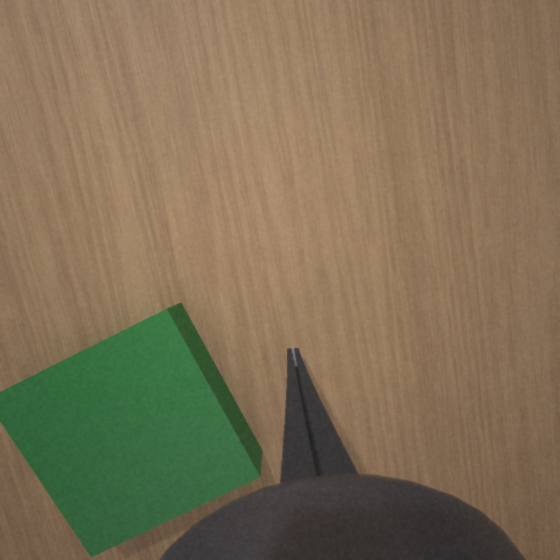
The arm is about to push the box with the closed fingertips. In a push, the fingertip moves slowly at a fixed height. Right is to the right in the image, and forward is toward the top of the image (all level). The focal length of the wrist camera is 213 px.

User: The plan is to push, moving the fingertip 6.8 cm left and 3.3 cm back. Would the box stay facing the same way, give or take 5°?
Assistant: Yes

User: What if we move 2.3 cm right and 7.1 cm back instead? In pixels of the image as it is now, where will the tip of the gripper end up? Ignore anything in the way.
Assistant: (322, 443)
